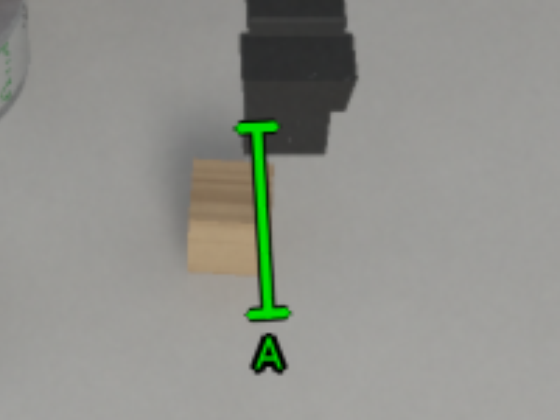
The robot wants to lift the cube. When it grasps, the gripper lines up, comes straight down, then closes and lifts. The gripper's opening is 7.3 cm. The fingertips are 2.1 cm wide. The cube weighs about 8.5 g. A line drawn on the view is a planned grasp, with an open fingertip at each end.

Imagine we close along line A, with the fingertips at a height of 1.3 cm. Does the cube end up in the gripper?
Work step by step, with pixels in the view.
Open fingertips: [257, 127] and [268, 313]
Way in: clear.
The fingers overlap it by 1.1 cm from their tips.
Width at the pads: 2.4 cm
Once gripped, the pads press on it head-on.
Weight: about 8.5 g
Center of mass: [230, 217], 0.7 cm horizontally from the middle of where it's gripped
The pads can hold that.
Answer: Yes
